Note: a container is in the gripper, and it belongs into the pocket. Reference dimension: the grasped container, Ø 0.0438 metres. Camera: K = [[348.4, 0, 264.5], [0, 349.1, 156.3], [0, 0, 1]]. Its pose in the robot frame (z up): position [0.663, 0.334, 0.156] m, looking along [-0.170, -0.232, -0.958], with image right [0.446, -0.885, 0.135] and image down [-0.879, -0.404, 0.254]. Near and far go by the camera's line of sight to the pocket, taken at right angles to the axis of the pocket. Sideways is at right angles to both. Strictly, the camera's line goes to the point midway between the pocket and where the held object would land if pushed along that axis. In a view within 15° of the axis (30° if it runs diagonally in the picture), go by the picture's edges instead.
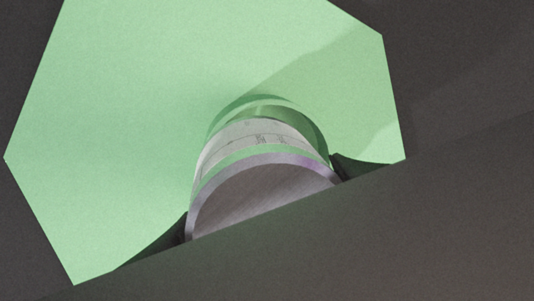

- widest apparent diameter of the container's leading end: 106 px
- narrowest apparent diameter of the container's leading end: 99 px
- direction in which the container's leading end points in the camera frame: [-0.12, -0.31, 0.94]
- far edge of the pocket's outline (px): [292, 218]
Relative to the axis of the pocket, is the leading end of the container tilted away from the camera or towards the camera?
towards
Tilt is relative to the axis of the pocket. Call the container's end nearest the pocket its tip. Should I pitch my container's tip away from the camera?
Yes.
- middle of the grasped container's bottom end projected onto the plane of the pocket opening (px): [255, 170]
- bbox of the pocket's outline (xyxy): [206, 104, 329, 224]
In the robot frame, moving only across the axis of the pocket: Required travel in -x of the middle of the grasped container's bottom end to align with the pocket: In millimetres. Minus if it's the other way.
-3.3
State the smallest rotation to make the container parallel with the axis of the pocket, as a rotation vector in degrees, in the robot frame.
[-1, 3, 0]
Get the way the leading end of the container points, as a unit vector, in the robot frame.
[0.06, 0.01, -1.00]
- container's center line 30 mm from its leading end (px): [266, 208]
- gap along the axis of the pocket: 2.4 mm
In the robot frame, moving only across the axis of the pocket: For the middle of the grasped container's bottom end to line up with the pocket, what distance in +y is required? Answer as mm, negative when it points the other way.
-4.5
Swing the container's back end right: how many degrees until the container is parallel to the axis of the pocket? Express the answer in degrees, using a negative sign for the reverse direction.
2
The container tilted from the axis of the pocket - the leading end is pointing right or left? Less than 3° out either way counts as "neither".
neither
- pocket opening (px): [269, 167]
